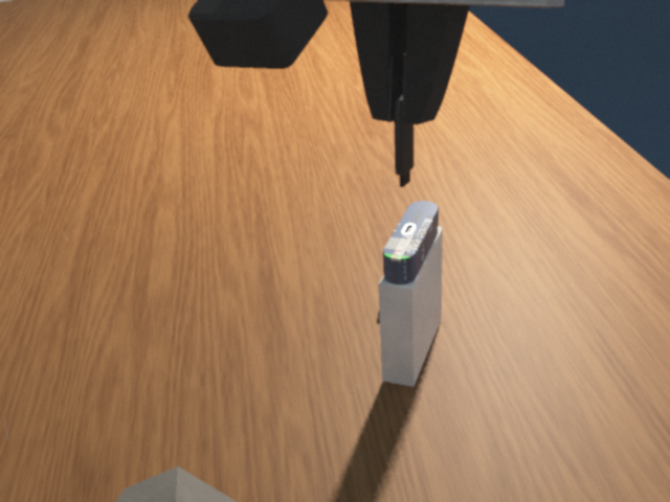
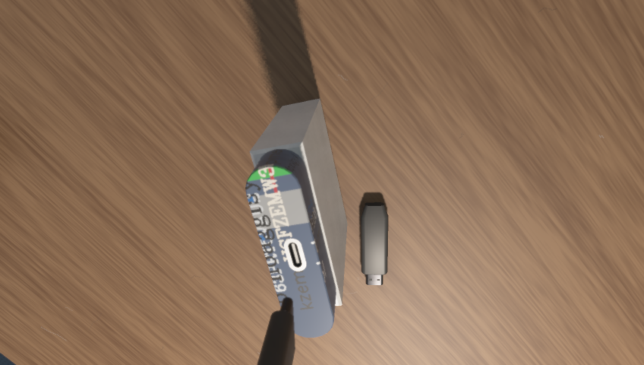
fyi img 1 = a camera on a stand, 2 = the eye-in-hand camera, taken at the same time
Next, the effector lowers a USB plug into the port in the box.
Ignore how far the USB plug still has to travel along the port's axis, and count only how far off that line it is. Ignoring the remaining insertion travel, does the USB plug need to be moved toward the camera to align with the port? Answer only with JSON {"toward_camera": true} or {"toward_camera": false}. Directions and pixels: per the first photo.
{"toward_camera": true}
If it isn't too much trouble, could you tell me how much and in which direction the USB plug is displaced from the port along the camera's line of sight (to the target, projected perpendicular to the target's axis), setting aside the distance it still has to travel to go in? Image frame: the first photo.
1.0 mm away from the camera
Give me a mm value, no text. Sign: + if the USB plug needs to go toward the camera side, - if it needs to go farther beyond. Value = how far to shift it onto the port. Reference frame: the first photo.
1.0
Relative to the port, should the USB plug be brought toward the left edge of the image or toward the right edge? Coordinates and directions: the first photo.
It should be brought toward the right edge.
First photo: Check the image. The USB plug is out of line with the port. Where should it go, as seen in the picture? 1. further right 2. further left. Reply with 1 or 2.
1
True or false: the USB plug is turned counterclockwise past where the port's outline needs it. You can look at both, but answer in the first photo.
False
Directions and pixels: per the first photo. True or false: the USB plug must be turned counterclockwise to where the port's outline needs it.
True
